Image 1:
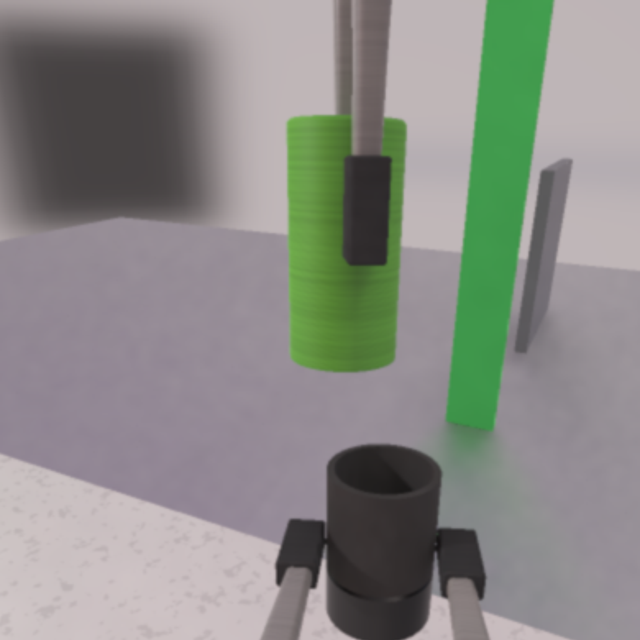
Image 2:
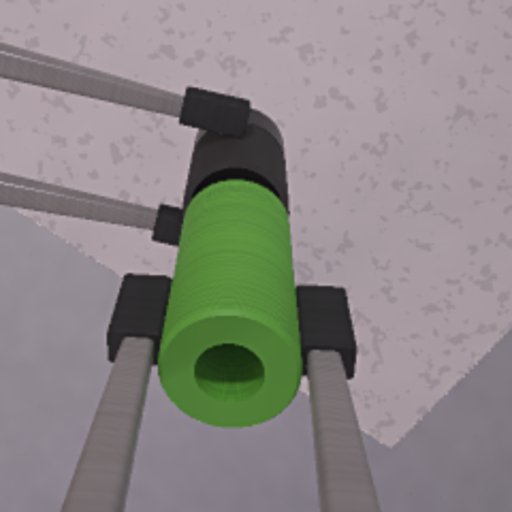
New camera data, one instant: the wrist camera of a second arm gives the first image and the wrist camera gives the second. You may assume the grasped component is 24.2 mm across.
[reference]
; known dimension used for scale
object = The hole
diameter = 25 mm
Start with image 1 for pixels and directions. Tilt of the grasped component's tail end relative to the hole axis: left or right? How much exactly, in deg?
0°
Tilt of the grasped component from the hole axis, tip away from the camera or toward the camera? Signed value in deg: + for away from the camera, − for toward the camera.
0
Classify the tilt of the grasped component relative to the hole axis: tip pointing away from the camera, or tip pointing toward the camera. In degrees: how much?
0°
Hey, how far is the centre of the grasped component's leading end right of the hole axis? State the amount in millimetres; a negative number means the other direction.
-11
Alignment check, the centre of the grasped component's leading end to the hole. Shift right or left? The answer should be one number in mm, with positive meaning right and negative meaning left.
11
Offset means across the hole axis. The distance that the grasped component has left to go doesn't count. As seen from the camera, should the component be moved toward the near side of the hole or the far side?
far
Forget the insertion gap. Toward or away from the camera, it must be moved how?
Away from the camera
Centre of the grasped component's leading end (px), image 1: [342, 355]
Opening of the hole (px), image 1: [384, 468]
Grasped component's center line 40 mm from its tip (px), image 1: [346, 169]
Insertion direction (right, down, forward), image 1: [-0.02, 0.93, 0.36]
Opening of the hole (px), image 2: [235, 210]
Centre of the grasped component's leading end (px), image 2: [236, 228]
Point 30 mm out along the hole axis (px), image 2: [232, 270]
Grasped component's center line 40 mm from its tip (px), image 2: [230, 338]
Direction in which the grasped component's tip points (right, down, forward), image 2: [0.08, -0.34, 0.94]
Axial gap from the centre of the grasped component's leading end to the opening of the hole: 30 mm
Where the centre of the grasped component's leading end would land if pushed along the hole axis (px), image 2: [239, 173]
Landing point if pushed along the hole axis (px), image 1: [340, 469]
